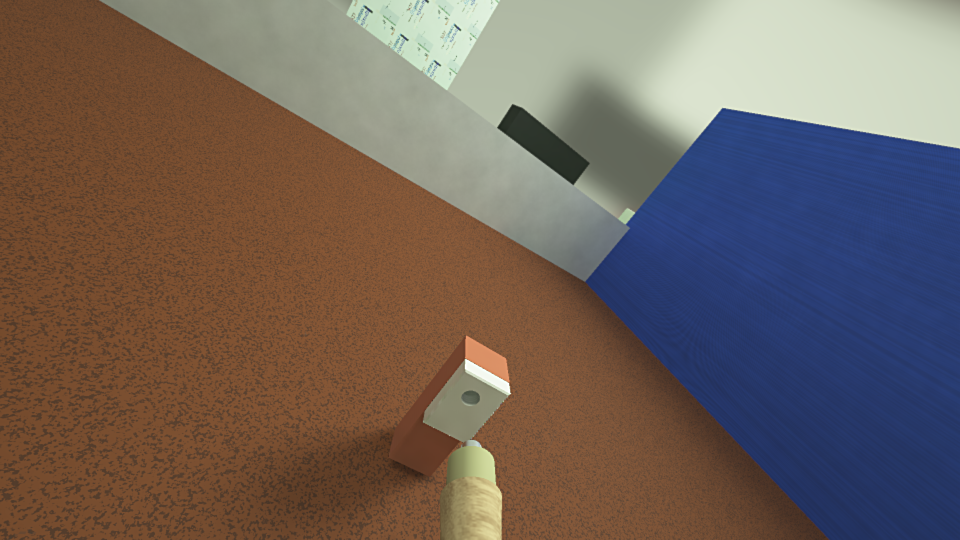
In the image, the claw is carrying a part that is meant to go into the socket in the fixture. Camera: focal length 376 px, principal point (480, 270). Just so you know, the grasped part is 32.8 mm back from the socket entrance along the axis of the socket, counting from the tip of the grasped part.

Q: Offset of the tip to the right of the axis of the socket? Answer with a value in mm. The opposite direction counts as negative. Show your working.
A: Tip at (471, 447), socket at (470, 398)
Gap along the axis ≈ 32.8 mm
Pushed straight in, it lands at (471, 385)
Its miss has a component of 0.5 px right
Scale that way ≈ 2.35 px/mm
Offset = 0.5 / 2.35 = 0.2 mm
Answer: +0.2
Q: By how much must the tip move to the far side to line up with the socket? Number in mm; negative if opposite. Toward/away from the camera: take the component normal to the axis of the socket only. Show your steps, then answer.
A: Tip at (471, 447), socket at (470, 398)
Gap along the axis ≈ 32.8 mm
Pushed straight in, it lands at (471, 385)
Its miss has a component of 12.8 px to the near side
Scale that way ≈ 1.92 px/mm
Offset = 12.8 / 1.92 = 6.7 mm
Answer: +6.7
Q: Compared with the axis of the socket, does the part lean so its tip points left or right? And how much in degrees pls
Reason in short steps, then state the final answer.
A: Tip at (471, 447)
20 mm back along its center line: (470, 502)
If it were straight, that would be at (470, 502)
The difference has a component of 0.0 px left
At about 3.44 px/mm, that's 0.0 / 3.44 = 0.0 mm
Its back end leans asin(0.0 / 20) = 0° that way
Answer: 0 degrees
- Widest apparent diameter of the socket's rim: 19 px
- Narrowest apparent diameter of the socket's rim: 15 px
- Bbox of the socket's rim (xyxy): [461, 390, 480, 405]
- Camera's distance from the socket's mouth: 17.0 cm
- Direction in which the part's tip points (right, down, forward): [-0.02, -0.36, 0.93]
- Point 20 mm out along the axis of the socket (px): (470, 434)
